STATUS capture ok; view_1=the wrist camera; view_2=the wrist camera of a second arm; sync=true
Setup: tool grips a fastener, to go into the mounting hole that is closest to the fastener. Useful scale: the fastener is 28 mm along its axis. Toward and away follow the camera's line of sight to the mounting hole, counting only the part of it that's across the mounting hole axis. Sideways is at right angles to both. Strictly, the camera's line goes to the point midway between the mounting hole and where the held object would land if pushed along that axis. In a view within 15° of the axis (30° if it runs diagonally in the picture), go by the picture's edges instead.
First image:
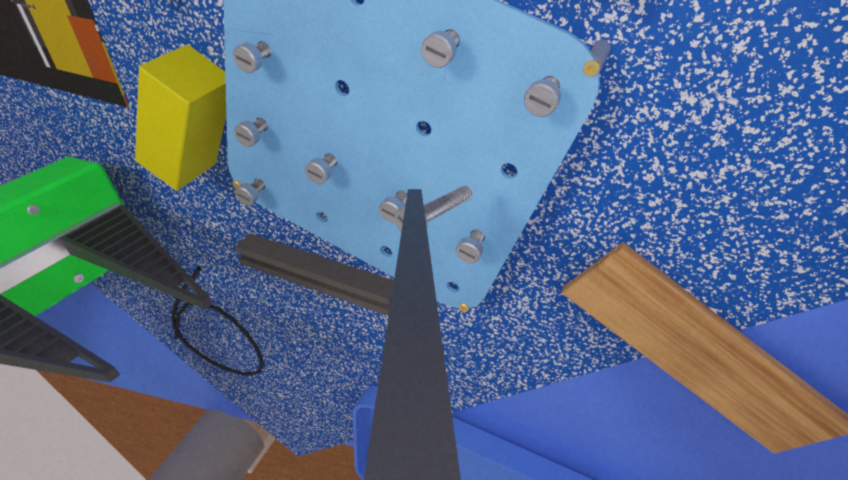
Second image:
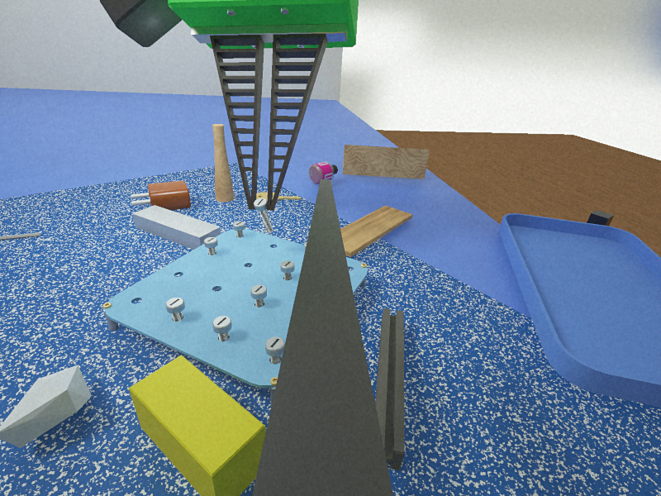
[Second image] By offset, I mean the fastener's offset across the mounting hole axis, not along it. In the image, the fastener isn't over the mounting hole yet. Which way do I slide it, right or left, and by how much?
Right, 2.5 mm
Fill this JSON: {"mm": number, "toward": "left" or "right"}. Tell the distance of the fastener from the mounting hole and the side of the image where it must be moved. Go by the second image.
{"mm": 2.5, "toward": "right"}
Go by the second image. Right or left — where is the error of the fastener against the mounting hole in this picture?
Left
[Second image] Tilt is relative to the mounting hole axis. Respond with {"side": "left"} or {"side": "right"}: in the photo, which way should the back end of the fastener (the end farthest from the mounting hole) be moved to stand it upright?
{"side": "right"}
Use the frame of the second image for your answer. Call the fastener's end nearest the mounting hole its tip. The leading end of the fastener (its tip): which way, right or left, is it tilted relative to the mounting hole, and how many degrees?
Right, 12°
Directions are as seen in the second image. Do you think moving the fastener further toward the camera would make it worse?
Yes
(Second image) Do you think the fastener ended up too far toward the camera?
Yes
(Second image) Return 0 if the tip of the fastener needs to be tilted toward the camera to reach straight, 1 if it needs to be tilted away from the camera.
0
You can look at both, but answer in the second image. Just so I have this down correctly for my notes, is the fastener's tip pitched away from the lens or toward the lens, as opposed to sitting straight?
Away
